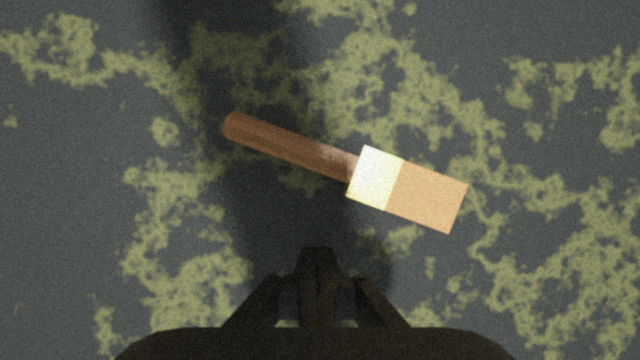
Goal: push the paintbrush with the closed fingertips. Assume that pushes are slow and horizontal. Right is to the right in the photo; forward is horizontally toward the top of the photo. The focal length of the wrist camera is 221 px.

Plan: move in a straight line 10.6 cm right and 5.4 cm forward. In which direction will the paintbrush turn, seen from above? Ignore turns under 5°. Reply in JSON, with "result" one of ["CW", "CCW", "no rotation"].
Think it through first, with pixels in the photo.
The push goes from [317, 257] to [477, 177].
In the photo, it goes mostly right.
The center of mass is at [355, 171].
The push's line passes below the center of mass.
Pushing right, below the center of mass, turns it counterclockwise.
Answer: {"result": "CCW"}

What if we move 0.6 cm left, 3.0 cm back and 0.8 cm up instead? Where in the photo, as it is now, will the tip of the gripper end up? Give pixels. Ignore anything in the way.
[307, 309]
